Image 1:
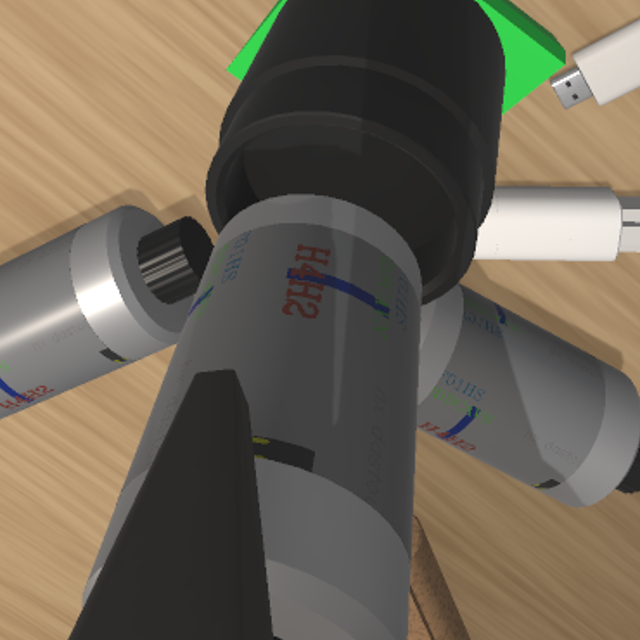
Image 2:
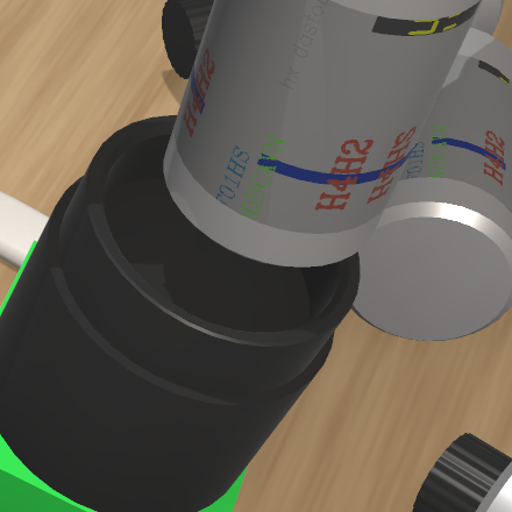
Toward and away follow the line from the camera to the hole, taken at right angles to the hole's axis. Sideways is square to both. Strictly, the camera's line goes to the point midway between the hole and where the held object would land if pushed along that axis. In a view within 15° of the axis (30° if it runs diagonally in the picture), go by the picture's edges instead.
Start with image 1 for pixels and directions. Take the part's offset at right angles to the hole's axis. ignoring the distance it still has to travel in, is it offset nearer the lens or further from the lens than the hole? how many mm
further from the lens, 3.3 mm

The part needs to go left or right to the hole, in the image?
Right

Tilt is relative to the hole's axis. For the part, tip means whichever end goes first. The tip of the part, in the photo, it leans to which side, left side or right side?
left

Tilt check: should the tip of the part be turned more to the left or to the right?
right

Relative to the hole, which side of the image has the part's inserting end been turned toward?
Left

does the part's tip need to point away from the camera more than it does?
no

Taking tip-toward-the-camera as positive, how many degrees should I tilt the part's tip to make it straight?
8 degrees
